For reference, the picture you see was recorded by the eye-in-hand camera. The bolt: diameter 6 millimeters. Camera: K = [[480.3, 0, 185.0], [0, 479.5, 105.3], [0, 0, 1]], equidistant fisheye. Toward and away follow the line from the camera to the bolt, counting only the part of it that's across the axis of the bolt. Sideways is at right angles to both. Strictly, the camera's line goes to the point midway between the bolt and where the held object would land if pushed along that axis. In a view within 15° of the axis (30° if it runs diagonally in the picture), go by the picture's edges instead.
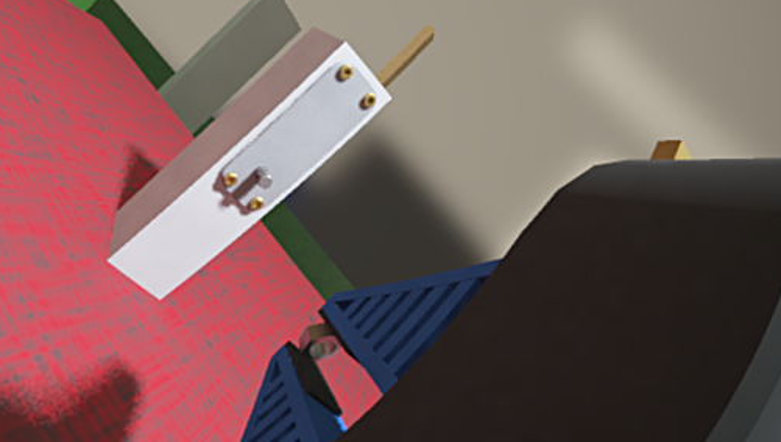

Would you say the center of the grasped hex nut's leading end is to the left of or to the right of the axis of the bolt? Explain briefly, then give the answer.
Leading end at (319, 334), bolt at (265, 182)
Gap along the axis ≈ 86.3 mm
Pushed straight on, it lands at (261, 186)
Its miss has a component of 5.5 px left
Scale that way ≈ 2.46 px/mm
Offset = 5.5 / 2.46 = 2.2 mm
Answer: left

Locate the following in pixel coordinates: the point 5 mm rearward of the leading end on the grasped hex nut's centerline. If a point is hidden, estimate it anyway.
(322, 349)

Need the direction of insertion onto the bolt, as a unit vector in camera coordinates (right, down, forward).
[-0.04, -0.29, 0.96]

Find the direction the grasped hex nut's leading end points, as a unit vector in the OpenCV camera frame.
[0.03, -0.38, 0.93]
